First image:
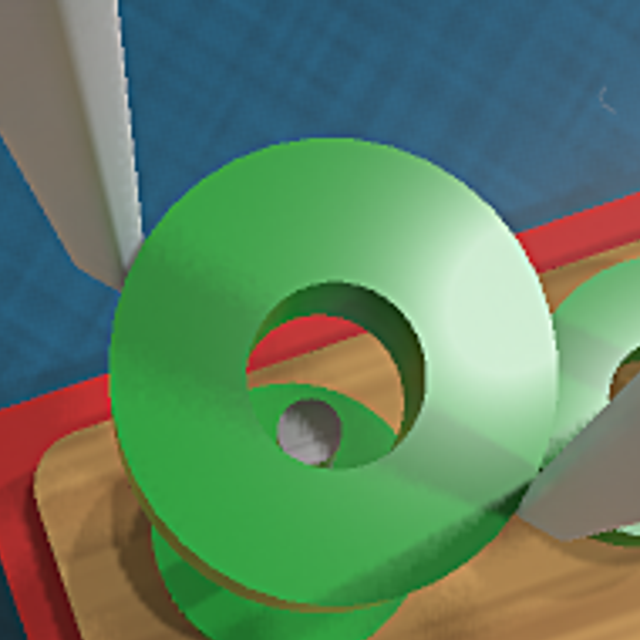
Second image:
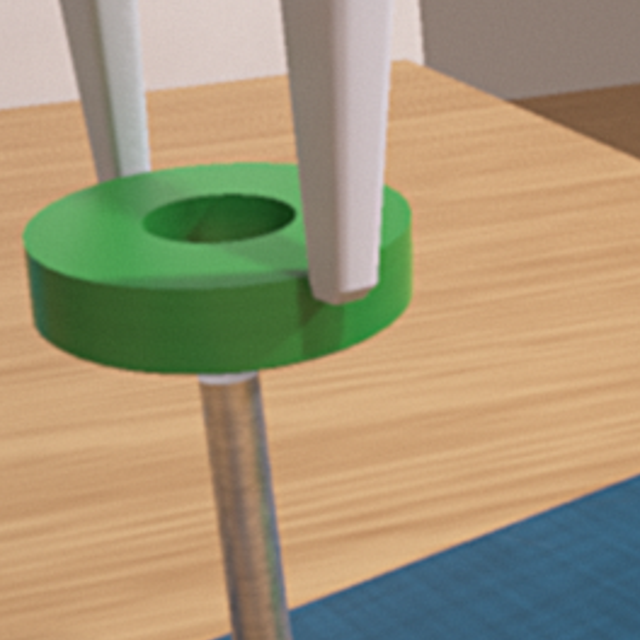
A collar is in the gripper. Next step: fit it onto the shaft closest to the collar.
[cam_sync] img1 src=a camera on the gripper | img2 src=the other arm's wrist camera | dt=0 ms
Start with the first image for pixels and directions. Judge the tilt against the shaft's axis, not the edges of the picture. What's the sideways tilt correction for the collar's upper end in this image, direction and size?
Left, 6°

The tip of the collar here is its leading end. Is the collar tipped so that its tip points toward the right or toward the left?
Its tip points toward the left.

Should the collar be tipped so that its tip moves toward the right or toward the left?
Its tip should move toward the right.
